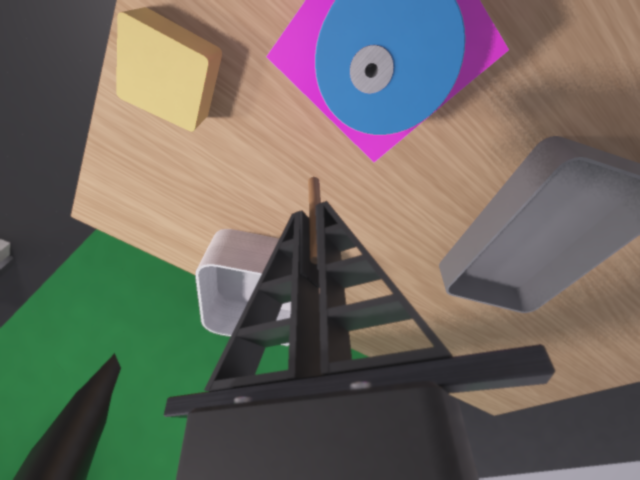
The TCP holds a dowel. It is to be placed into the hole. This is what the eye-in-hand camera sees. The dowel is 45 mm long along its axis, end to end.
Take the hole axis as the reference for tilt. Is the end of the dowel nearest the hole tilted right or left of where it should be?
left
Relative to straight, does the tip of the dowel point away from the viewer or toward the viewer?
toward
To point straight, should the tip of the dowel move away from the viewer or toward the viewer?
away
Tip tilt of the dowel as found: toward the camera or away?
As found, the tip is tilted 8° toward the camera.
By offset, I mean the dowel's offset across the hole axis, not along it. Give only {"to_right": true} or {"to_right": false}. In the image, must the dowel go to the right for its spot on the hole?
{"to_right": true}
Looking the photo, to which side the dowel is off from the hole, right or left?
Left
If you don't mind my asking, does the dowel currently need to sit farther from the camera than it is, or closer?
closer
